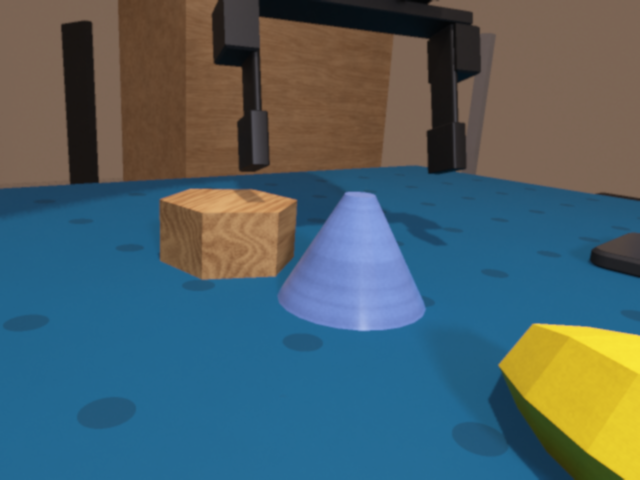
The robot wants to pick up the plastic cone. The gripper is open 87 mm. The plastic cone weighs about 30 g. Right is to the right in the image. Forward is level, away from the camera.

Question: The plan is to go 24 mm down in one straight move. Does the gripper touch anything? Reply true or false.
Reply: true
